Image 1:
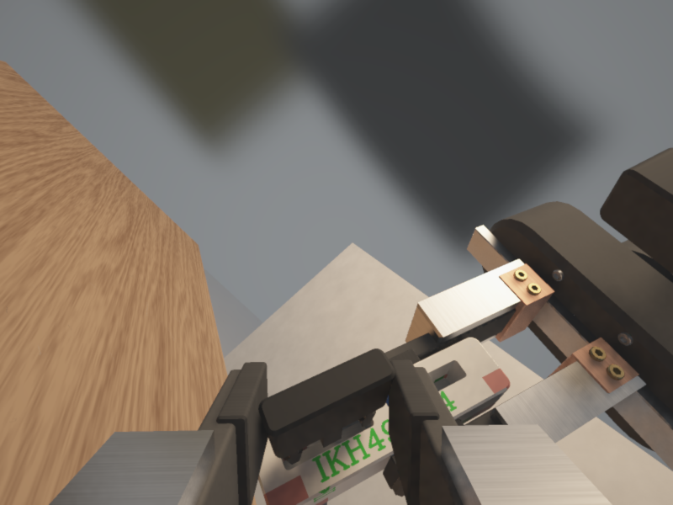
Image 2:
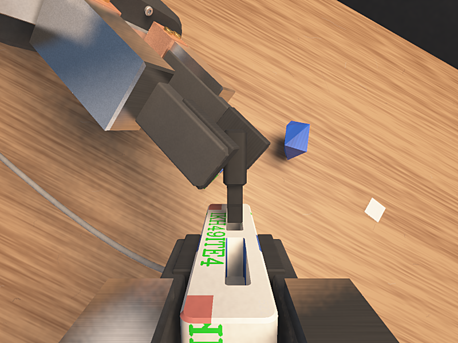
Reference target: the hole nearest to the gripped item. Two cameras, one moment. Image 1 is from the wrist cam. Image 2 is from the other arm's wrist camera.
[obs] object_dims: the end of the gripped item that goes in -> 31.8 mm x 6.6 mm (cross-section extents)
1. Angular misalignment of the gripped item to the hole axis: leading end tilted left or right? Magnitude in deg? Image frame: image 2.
0°

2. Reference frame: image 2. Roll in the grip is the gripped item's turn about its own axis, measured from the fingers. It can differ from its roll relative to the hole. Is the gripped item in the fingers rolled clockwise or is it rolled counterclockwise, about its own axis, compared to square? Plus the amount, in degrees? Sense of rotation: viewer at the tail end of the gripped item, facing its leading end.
counterclockwise, 25°

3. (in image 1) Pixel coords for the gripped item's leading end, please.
(328, 433)

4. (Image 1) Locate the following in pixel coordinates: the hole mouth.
(327, 436)

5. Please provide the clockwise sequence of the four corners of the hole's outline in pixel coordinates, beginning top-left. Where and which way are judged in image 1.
(277, 449), (365, 404), (375, 424), (286, 471)

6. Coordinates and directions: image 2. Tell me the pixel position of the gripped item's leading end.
(234, 212)

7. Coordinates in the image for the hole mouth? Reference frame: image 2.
(234, 217)

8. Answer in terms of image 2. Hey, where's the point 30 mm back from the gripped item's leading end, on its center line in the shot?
(234, 149)

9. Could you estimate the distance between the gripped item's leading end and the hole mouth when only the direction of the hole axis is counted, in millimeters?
2.8 mm

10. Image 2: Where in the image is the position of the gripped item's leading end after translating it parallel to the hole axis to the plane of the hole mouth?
(234, 217)

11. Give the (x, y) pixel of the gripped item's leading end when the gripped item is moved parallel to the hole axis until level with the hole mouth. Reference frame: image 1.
(328, 436)

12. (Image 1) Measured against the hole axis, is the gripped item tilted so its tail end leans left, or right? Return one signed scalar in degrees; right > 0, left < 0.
0
